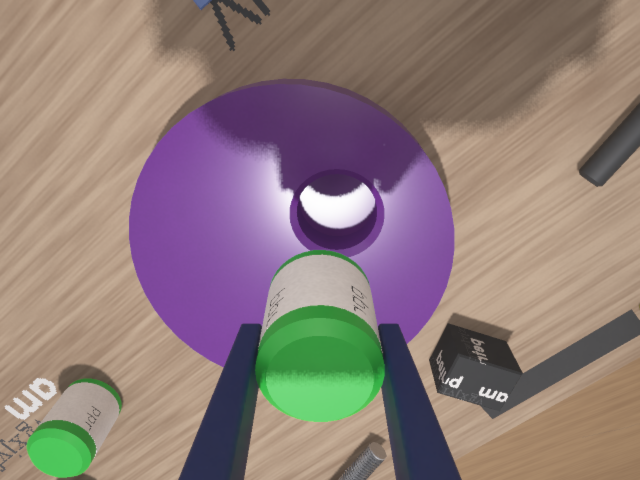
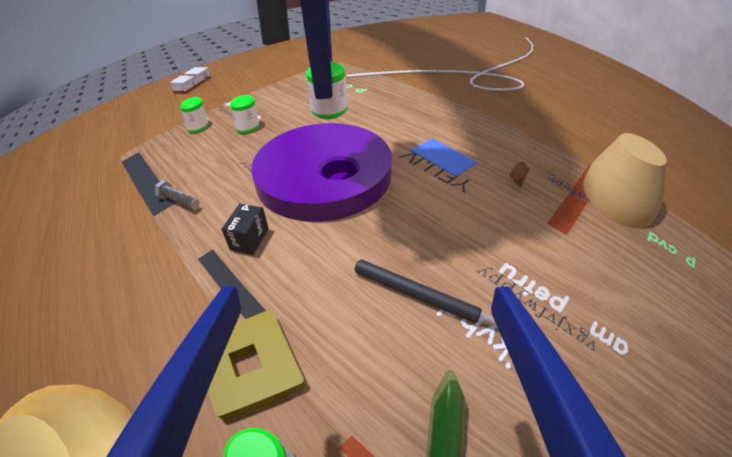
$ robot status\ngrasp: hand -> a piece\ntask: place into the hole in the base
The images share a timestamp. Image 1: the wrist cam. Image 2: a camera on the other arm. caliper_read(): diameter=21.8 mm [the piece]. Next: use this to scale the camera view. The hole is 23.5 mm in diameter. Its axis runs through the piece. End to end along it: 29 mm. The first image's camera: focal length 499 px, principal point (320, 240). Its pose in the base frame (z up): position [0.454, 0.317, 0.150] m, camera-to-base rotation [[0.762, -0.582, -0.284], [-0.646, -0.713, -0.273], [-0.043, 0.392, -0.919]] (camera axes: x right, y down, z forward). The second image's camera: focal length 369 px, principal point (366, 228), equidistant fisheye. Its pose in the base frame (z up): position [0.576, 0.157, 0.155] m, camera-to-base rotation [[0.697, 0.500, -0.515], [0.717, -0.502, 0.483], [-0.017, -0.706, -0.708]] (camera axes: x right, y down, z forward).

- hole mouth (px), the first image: (336, 215)
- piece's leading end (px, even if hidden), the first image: (320, 290)
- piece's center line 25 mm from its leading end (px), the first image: (320, 363)
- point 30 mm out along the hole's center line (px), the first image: (335, 260)
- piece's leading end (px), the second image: (329, 112)
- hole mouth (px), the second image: (338, 167)
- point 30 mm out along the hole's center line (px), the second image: (335, 127)
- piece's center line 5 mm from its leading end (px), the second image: (328, 104)
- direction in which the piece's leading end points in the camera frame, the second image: [0.03, 0.67, 0.74]
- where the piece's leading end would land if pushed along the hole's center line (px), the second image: (334, 165)
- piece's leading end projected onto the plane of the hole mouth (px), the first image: (325, 225)

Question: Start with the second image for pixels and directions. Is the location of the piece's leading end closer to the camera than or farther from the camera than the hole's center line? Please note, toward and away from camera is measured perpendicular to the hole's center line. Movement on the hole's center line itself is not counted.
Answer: farther

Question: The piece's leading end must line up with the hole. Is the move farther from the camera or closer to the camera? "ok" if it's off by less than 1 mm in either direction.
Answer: closer

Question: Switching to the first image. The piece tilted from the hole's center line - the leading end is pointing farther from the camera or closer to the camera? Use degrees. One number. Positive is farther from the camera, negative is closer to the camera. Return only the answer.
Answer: -1
